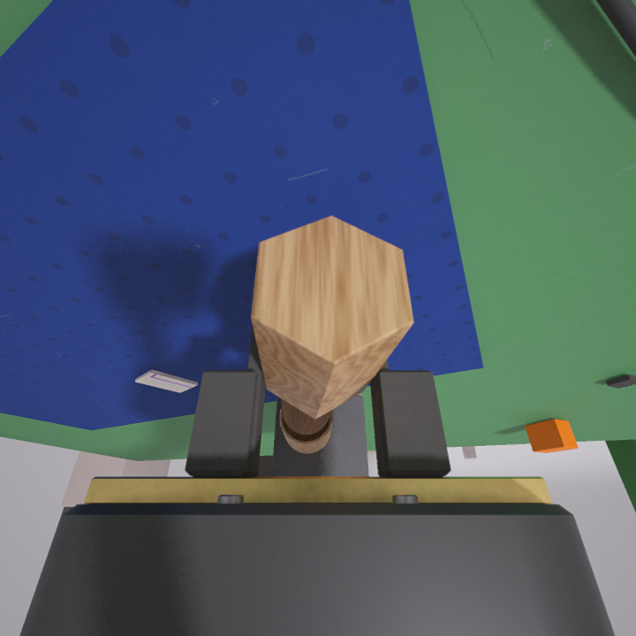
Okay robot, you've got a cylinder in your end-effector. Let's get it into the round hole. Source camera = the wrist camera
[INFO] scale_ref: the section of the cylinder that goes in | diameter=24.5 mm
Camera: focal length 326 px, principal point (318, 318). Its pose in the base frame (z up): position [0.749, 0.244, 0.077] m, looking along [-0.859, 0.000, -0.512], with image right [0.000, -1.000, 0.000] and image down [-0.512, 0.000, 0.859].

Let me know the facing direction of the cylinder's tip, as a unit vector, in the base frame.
[-1.00, 0.08, -0.05]
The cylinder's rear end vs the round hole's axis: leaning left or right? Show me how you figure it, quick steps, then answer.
Tip at (306, 410)
50 mm back along its center line: (311, 382)
If it were straight, that would be at (302, 376)
The difference has a component of 9.9 px right
At about 2.56 px/mm, that's 9.9 / 2.56 = 3.9 mm
Its rear end leans asin(3.9 / 50) = 4° that way, so its tip points left
=> right
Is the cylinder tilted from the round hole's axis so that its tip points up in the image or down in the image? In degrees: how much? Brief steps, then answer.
Tip at (306, 410)
50 mm back along its center line: (311, 382)
If it were straight, that would be at (302, 376)
The difference has a component of 5.7 px down in the image
At about 2.45 px/mm, that's 5.7 / 2.45 = 2.3 mm
Its rear end leans asin(2.3 / 50) = 3° that way, so its tip points up in the image
=> up, 3 deg
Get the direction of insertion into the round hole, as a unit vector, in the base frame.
[-1.00, 0.00, 0.00]
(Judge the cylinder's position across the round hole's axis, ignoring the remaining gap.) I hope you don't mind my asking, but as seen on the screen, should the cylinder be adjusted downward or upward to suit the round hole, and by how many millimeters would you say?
Downward, 2.3 mm
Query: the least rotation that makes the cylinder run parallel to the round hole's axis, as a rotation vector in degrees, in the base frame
[0, 3, 4]
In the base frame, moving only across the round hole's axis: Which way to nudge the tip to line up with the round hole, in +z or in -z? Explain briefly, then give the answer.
Move right ≈ 0.0 mm, along [0.00, -1.00, 0.00]
Move down in the image ≈ 2.3 mm, along [0.00, 0.00, 1.00]
z: 0.0 × 0.0 + 2.3 × 1.0 = 2.3 mm
=> +z
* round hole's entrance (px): (306, 415)
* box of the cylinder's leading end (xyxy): [286, 391, 325, 431]
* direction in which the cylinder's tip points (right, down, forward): [-0.08, 0.47, 0.88]
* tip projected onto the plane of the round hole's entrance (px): (306, 411)
